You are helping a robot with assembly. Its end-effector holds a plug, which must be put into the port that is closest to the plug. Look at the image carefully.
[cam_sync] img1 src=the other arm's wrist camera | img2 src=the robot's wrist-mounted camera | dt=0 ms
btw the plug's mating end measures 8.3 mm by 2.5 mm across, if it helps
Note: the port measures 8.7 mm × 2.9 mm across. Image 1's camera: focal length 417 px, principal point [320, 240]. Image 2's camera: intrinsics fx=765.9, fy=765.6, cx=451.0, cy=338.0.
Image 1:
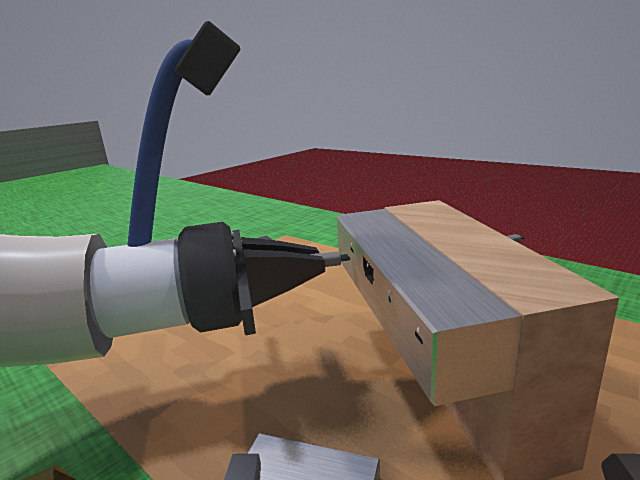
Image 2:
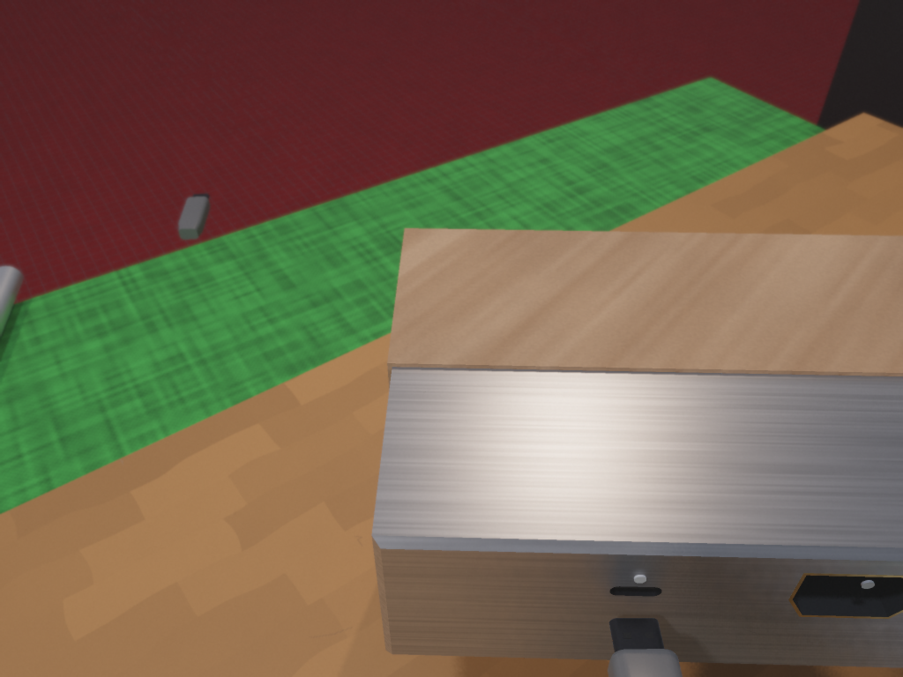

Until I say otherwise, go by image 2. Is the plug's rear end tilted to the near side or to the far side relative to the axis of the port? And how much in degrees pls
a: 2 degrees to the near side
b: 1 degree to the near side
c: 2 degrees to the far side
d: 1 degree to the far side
a
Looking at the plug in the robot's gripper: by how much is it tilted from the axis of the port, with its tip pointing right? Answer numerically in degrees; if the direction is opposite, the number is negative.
-3
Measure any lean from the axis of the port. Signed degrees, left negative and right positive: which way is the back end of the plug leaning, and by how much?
+3°
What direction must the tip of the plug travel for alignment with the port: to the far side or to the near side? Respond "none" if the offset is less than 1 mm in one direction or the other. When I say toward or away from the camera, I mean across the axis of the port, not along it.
Near side
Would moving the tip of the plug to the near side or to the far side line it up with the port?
Near side
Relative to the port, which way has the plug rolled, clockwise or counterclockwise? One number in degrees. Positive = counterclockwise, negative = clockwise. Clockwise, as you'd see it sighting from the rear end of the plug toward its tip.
0
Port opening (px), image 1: [352, 249]
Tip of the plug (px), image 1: [348, 257]
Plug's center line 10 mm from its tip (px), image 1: [334, 258]
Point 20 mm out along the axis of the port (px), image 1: [324, 254]
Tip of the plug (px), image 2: [633, 621]
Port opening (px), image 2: [635, 591]
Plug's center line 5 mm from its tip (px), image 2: [639, 648]
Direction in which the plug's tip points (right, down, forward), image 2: [-0.01, -0.63, 0.78]
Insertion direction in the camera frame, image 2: [0.03, -0.67, 0.74]
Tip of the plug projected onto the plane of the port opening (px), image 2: [631, 606]
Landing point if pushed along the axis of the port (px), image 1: [352, 256]
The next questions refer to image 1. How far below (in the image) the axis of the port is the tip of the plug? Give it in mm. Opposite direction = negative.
4.7
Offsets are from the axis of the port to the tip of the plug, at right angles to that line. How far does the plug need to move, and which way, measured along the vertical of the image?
4.7 mm toward the top
